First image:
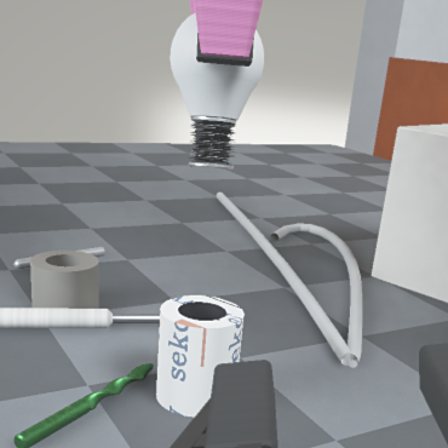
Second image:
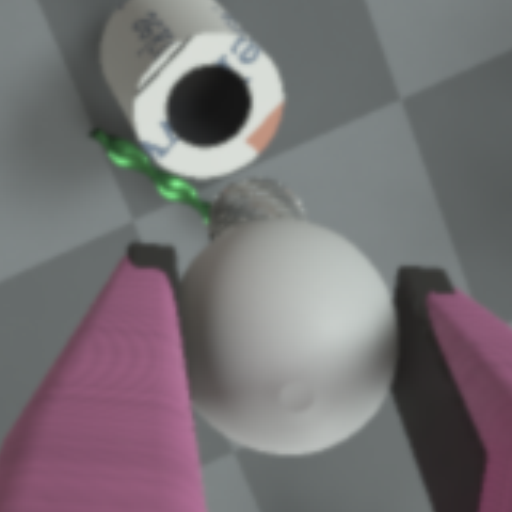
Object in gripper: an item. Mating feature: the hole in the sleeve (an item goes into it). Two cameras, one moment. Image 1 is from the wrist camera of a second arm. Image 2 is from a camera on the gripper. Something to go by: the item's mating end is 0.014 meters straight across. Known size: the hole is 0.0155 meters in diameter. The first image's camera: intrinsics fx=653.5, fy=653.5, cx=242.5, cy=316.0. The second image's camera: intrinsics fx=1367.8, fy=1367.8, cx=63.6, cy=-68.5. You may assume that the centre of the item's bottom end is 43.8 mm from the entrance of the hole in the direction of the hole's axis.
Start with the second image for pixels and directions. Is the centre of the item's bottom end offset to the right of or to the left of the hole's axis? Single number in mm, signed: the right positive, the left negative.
-5

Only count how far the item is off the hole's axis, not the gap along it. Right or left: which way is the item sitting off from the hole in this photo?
left

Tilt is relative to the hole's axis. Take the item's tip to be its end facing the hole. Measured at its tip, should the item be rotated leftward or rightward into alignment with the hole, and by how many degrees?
Leftward, 11°

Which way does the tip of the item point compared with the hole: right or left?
Right

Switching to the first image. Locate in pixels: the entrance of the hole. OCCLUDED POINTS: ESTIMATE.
x=202, y=311

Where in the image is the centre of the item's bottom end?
x=211, y=167

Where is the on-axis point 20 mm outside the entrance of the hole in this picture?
x=206, y=250

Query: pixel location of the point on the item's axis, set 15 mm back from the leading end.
x=214, y=114

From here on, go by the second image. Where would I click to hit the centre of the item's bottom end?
x=255, y=220

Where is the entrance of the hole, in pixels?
x=209, y=106

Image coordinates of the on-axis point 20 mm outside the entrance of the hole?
x=242, y=151

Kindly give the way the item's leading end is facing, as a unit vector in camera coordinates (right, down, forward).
[0.03, -0.23, 0.97]

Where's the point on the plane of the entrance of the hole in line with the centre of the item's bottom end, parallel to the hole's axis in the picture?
x=179, y=107

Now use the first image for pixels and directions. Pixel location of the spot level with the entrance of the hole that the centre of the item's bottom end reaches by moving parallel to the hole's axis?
x=201, y=304

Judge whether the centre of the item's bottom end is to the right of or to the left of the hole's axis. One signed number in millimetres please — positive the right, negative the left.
-1
